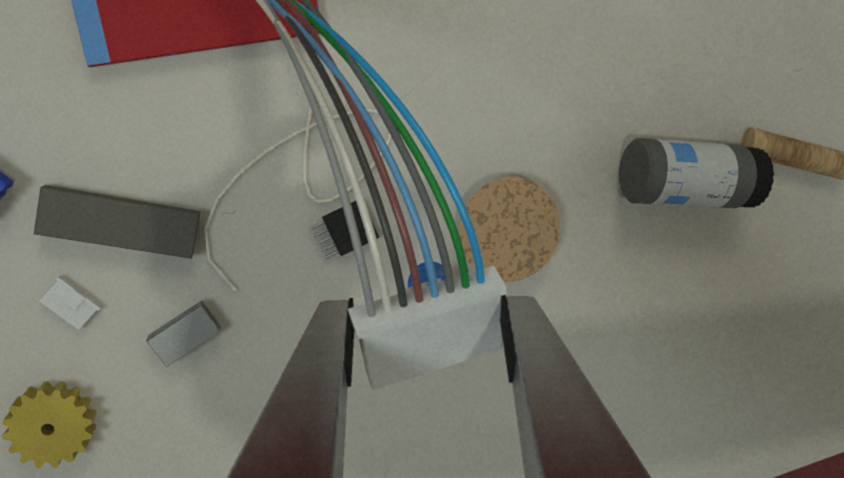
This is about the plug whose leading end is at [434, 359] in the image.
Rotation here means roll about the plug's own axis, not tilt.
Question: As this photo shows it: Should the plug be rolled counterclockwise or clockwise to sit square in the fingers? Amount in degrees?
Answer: clockwise, 17°

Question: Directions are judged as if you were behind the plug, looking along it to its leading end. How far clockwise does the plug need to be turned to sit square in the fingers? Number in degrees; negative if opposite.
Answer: 17

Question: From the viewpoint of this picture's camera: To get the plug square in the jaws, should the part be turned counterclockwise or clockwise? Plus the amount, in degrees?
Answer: clockwise, 17°
